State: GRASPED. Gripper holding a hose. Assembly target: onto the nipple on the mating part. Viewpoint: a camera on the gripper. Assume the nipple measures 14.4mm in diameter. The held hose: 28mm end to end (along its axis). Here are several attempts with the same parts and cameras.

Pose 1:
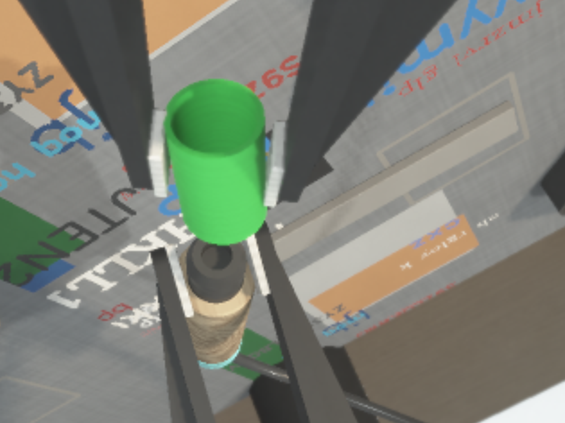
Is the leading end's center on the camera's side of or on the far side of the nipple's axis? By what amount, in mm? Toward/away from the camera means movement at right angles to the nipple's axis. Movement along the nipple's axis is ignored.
Far side, 2 mm
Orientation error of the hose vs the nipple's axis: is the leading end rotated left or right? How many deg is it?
Right, 6°
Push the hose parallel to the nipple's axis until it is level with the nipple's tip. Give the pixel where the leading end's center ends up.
[221, 245]

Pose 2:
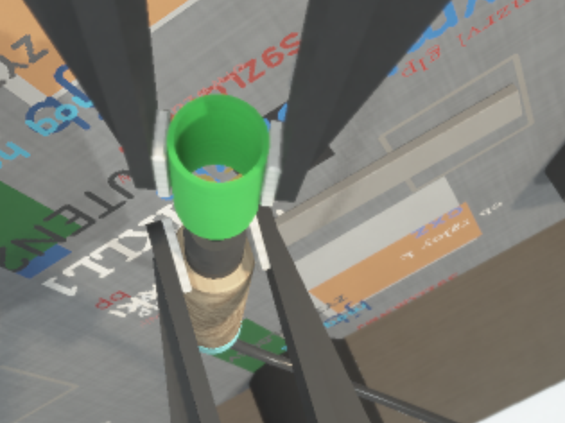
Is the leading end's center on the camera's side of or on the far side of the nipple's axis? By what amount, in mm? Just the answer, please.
0 mm
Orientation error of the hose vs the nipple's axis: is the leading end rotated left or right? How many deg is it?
0°
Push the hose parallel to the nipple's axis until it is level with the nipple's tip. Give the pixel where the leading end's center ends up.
[215, 226]

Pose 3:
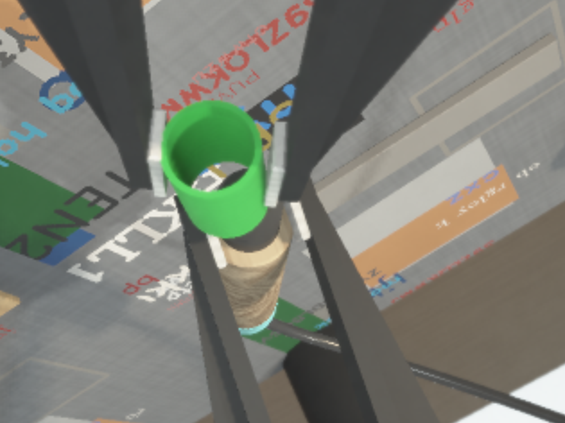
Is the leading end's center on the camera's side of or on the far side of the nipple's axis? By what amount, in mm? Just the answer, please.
Camera's side, 1 mm
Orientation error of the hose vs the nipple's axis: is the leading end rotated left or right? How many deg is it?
Right, 5°
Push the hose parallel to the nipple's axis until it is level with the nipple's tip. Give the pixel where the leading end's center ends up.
[227, 199]

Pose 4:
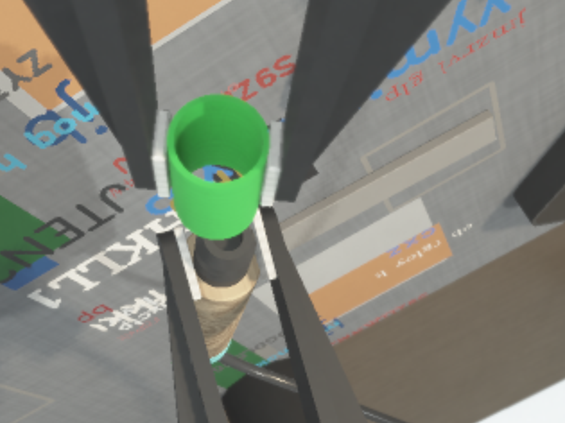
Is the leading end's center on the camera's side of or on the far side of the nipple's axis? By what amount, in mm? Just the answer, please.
Camera's side, 2 mm
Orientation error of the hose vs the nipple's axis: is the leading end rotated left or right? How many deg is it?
Right, 3°
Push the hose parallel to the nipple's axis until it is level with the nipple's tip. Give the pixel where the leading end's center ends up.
[208, 238]

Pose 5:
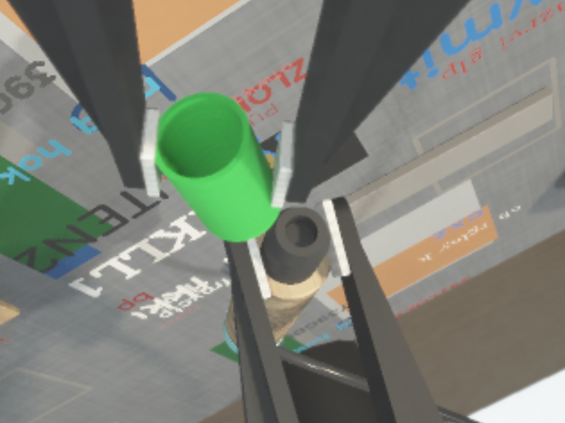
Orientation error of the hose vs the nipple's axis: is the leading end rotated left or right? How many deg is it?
Right, 18°
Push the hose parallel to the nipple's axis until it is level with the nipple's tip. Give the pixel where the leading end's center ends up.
[236, 220]

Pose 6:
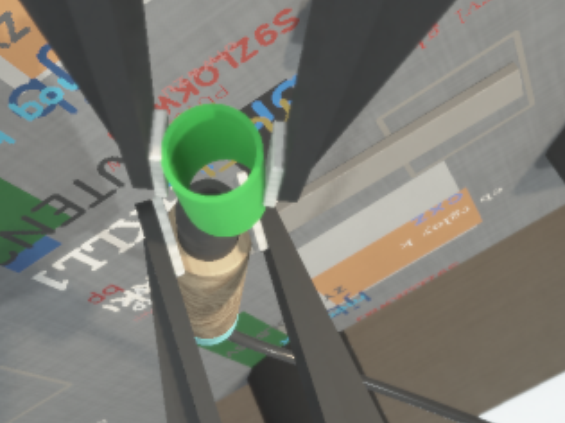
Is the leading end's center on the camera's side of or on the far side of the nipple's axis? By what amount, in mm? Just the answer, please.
0 mm
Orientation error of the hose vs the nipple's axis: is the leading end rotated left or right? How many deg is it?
Right, 6°
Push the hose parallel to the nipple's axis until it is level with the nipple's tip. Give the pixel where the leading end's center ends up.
[224, 206]
